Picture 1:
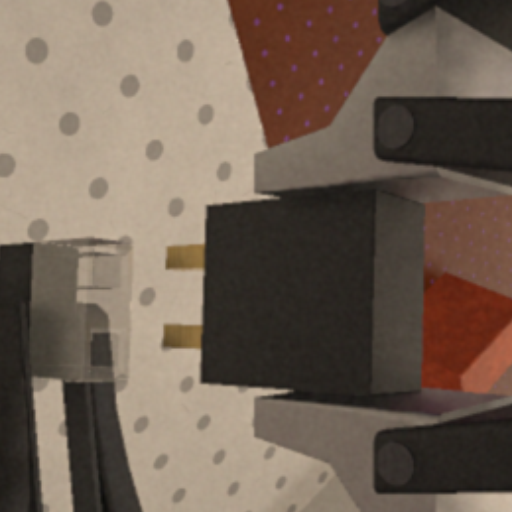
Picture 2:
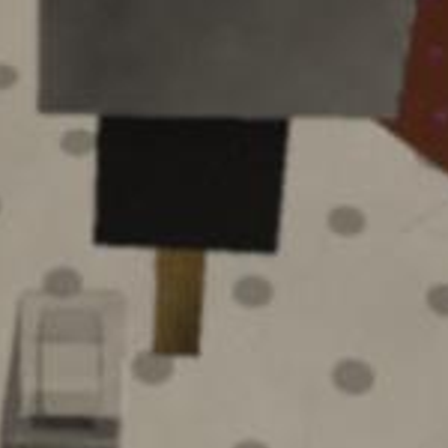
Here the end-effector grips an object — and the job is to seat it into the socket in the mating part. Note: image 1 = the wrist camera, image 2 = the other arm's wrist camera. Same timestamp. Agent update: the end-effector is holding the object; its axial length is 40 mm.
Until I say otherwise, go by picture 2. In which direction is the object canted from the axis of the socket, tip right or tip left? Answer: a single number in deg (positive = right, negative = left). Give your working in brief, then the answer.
Tip at (175, 300)
10 mm back along its center line: (182, 193)
If it were straight, that would be at (179, 193)
The difference has a component of 2.5 px right
At about 12.84 px/mm, that's 2.5 / 12.84 = 0.2 mm
Its tail end leans asin(0.2 / 10) = 1° that way, so its tip points left
Answer: -1
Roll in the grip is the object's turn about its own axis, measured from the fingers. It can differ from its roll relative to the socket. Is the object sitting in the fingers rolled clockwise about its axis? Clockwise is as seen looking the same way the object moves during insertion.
yes
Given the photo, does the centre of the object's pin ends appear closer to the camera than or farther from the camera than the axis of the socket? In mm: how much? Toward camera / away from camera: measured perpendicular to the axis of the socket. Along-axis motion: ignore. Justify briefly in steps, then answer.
Picture 2: tip at (175, 300), socket at (66, 358)
Picture 1: tip at (172, 297), socket at (109, 310)
Let g be the gap along the axis, d the offset away from picture 2's camera, and s the offset to the right in picture 2
s ≈ 8.8 mm
In picture 2 it looks 4.6 mm out along the axis: 0.82 g + 0.58 d - 0.02 s = 4.6
In picture 1 it looks -2.0 mm across the axis (down is positive): -1.0 d + 0.03 s = -2.0
Solving: g = 4.2 mm, d = 2.3 mm
Answer: farther, 2.3 mm
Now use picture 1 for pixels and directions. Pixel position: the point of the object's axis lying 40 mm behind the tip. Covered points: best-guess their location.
(398, 294)
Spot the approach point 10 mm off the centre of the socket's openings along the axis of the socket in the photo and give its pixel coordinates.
(154, 310)
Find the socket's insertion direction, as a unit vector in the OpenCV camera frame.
[-0.79, 0.01, 0.62]
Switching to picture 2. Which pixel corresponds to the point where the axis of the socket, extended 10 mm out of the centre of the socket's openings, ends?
(66, 253)
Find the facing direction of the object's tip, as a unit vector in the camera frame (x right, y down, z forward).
[-0.02, 0.89, 0.46]
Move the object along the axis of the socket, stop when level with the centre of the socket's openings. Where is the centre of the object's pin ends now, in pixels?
(173, 345)
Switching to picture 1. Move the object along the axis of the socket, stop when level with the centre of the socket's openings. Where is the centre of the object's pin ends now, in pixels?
(153, 297)
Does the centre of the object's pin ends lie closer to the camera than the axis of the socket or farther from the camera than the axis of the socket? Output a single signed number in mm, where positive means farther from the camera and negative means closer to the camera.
8.9
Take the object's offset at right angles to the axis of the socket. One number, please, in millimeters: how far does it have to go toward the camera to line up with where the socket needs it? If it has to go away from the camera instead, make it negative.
+8.9 mm
